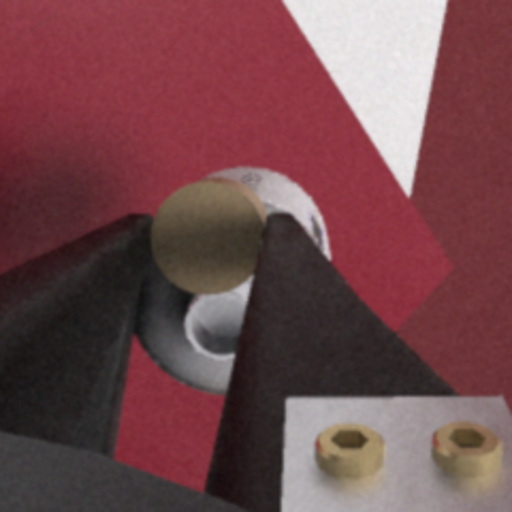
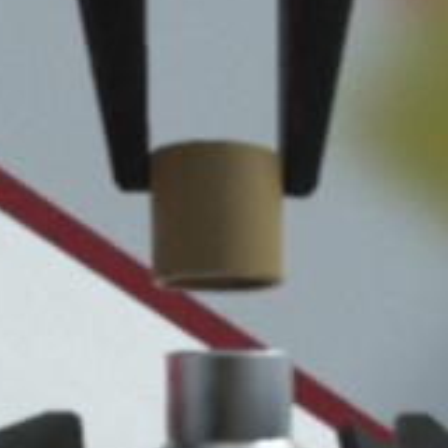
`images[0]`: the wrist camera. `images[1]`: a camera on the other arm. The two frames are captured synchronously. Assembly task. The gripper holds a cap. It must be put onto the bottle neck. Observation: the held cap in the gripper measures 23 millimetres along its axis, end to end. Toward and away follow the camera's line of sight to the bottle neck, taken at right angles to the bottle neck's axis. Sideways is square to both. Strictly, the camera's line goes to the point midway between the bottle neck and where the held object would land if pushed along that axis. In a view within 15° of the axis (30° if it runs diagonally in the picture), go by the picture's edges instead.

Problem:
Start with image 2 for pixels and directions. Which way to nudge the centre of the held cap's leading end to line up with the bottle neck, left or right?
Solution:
Right

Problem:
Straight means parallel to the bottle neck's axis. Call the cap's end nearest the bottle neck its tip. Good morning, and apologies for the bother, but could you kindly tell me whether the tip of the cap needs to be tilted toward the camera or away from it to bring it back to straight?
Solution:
Away

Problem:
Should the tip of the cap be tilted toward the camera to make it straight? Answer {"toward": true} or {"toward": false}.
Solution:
{"toward": false}

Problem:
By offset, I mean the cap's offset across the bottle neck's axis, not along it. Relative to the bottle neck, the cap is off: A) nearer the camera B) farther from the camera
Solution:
B
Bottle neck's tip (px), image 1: (222, 326)
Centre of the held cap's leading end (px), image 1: (219, 227)
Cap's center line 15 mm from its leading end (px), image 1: (212, 234)
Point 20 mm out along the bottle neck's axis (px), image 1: (213, 354)
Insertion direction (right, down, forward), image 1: [-0.02, -0.21, 0.98]
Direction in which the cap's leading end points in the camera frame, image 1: [-0.03, -0.12, 0.99]
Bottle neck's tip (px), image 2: (229, 351)
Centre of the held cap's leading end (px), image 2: (218, 284)
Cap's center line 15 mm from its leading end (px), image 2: (216, 201)
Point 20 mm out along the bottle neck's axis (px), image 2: (227, 219)
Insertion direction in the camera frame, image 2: [0.00, 0.99, 0.11]
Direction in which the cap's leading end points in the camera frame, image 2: [0.02, 1.00, 0.01]
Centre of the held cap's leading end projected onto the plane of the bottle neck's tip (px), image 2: (218, 348)
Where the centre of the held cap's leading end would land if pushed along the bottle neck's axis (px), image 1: (224, 217)

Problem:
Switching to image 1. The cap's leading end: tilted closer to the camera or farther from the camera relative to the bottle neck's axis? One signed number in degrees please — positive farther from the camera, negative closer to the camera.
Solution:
5

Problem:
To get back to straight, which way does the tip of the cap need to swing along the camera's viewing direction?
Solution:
Toward the camera
